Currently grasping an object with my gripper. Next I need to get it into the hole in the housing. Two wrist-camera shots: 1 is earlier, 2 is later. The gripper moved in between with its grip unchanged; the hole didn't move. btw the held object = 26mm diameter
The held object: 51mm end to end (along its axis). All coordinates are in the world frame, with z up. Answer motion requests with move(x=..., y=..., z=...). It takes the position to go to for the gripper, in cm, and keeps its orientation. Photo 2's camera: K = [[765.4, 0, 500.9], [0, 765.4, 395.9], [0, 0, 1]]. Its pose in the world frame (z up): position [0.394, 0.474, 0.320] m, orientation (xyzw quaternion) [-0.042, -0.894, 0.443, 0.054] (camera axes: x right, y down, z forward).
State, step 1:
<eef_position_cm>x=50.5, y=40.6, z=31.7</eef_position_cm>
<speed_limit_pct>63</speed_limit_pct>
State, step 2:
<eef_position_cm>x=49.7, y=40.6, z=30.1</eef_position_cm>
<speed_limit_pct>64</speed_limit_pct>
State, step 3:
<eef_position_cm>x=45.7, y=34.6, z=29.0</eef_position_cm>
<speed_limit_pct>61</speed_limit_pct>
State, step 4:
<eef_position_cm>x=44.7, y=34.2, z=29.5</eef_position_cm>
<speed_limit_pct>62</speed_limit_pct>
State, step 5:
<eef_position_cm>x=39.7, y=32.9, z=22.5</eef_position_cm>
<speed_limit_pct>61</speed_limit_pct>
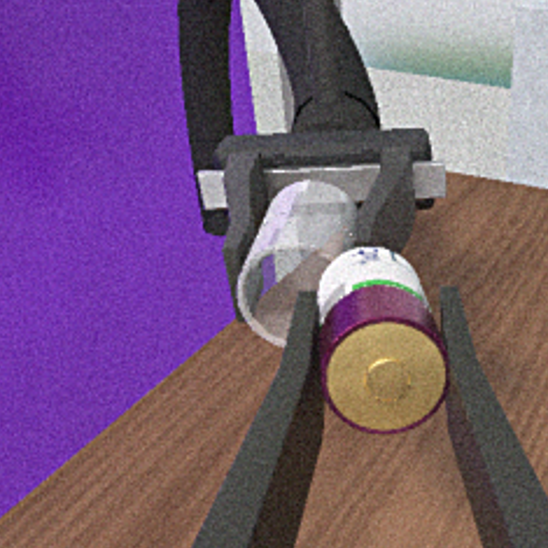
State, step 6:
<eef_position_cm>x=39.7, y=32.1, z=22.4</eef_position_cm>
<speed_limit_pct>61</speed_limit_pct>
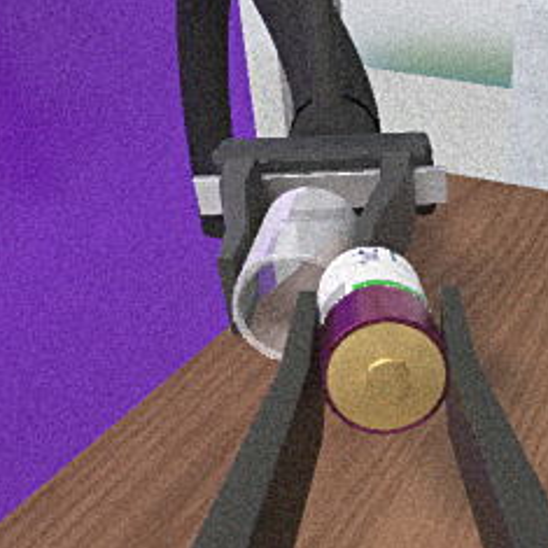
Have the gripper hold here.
move(x=39.7, y=32.1, z=22.4)
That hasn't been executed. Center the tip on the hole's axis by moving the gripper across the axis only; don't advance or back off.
move(x=41.6, y=32.2, z=22.0)
